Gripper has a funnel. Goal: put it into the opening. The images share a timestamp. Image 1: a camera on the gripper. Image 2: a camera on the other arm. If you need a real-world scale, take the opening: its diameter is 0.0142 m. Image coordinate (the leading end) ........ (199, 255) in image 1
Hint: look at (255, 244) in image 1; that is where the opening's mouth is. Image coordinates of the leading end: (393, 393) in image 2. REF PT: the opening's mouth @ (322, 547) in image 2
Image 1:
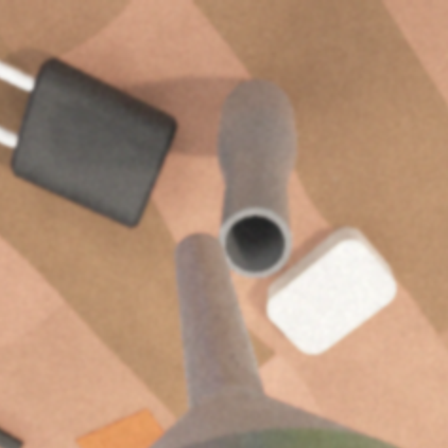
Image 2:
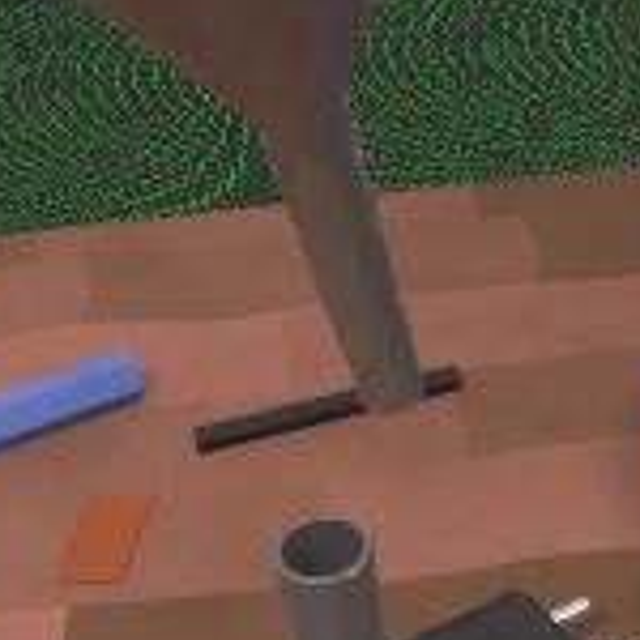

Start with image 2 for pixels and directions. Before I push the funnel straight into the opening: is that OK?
Not yet. Tilt the funnel's rear end 10 degrees right and 3 degrees to the far side, pivoting on its leading end. Shift the funnel 1.42 cm left and 0.25 cm to the near side. Then slide it straight in.
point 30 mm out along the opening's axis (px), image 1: (254, 305)
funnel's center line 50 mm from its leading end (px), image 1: (231, 423)
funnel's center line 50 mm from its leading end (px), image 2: (295, 94)
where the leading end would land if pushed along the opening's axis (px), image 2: (405, 527)
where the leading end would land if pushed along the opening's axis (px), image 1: (206, 204)

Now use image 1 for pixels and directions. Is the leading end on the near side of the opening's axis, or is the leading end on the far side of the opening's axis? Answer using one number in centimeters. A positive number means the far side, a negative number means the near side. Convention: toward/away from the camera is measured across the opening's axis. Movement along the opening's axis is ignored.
-0.84

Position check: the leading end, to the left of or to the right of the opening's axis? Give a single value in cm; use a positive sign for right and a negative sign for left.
-1.17

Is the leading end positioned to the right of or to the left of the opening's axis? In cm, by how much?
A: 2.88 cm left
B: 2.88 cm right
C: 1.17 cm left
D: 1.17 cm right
C
